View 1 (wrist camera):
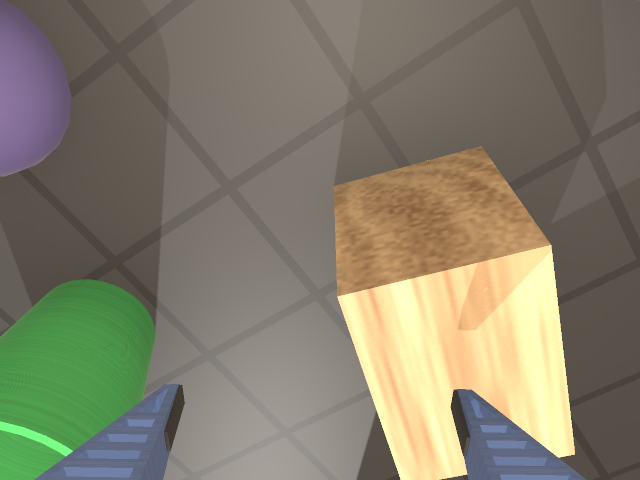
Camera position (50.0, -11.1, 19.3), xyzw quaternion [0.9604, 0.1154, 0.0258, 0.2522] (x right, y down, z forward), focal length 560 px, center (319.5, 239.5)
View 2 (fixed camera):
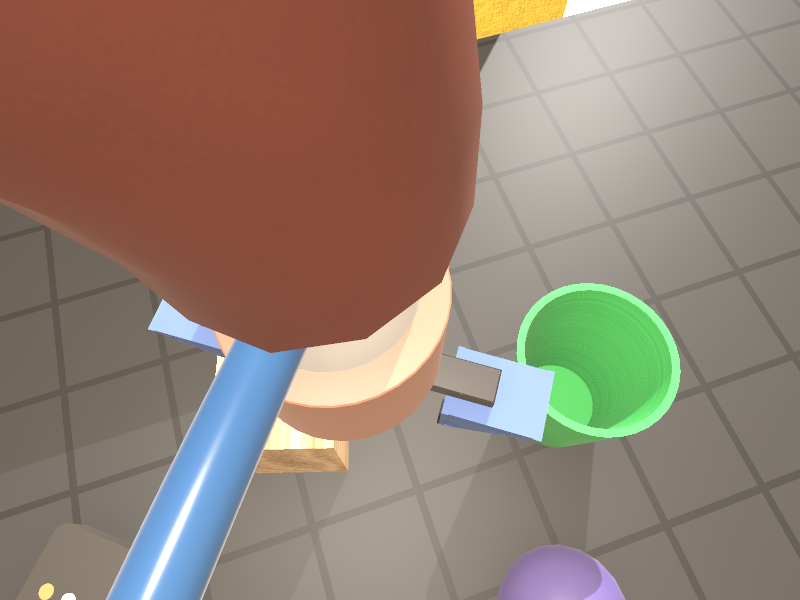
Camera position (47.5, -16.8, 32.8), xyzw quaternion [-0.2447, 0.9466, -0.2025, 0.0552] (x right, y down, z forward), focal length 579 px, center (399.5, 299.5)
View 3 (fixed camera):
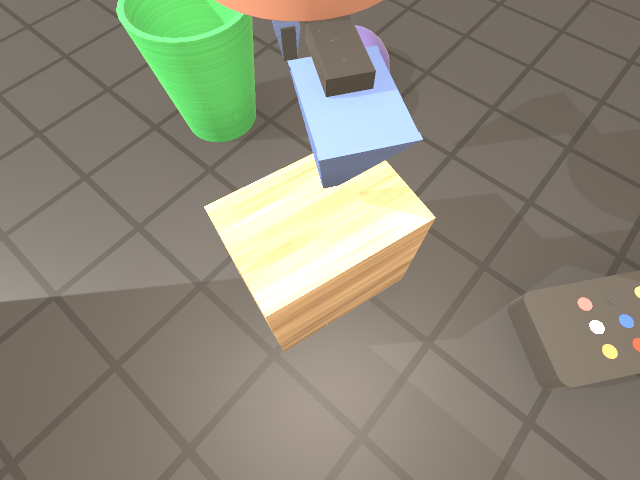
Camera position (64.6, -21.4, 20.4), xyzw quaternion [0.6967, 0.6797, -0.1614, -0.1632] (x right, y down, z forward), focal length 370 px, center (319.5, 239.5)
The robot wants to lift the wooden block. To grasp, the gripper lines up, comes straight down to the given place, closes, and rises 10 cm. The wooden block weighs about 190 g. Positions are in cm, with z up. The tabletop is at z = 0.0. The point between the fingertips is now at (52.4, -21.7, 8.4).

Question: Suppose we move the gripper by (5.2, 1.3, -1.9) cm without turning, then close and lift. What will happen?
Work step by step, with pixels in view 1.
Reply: Open fingertips: (380, 346) and (622, 350)
Their height above the table: 6.4 cm
Way in: a finger hits the wooden block at (380, 352).
Answer: A finger hits the wooden block on the way in.
